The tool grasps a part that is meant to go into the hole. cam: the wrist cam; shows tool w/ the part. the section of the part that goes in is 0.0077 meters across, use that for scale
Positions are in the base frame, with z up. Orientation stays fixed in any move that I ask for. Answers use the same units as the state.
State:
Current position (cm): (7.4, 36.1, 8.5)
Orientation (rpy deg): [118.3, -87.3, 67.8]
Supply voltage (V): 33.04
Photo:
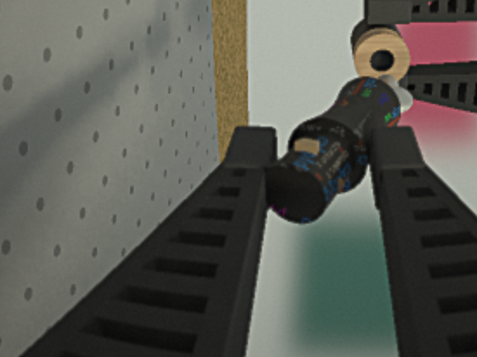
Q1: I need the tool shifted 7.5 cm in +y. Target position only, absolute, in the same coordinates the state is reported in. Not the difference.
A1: (7.4, 43.6, 8.5)

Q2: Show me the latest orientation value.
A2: [118.3, -87.3, 67.8]
